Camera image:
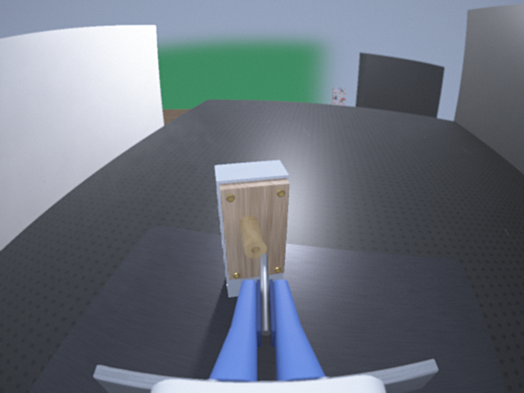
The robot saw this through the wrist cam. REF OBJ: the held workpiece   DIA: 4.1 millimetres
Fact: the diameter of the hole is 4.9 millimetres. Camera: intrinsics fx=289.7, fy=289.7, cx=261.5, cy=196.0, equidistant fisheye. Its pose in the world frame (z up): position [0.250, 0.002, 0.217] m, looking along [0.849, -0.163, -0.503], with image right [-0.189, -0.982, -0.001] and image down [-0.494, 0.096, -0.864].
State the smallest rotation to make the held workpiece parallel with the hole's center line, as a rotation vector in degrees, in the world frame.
[0, 0, 10]
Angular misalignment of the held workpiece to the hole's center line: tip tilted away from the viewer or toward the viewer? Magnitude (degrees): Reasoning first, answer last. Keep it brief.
Tip at [263, 256]
30 mm back along its center line: [264, 299]
If it were straight, that would be at [276, 298]
The difference has a component of 1.6 px toward the viewer
At about 1.32 px/mm, that's 1.6 / 1.32 = 1.2 mm
Its rear end leans asin(1.2 / 30) = 2° that way, so its tip points away from the viewer
So: 2 deg away
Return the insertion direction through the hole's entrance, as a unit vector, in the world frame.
[1.00, 0.00, 0.00]
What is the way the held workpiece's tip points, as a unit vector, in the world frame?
[0.98, -0.18, -0.01]
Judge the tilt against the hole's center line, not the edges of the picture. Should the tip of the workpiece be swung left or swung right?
It should be swung left.
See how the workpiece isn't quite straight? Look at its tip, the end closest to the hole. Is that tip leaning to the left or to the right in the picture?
Right
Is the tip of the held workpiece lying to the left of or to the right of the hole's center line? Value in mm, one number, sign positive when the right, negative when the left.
3.2
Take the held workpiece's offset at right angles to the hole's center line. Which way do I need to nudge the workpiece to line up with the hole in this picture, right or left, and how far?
Left, 3.2 mm
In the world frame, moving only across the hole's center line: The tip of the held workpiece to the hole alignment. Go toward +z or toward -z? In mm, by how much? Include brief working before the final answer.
Move to the right ≈ -3.2 mm, along [0.00, -0.98, 0.20]
Move away from the viewer ≈ 0.0 mm, along [0.00, -0.20, -0.98]
z: -3.2 × 0.2 + 0.0 × -0.98 = -0.6 mm
So: 0.6 mm -z
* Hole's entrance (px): [255, 250]
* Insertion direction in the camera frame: [-0.19, -0.49, 0.85]
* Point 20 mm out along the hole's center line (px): [262, 275]
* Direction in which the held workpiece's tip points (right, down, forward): [-0.01, -0.50, 0.87]
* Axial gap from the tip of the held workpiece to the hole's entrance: 6.9 mm
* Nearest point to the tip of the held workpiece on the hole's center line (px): [258, 258]
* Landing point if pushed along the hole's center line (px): [261, 248]
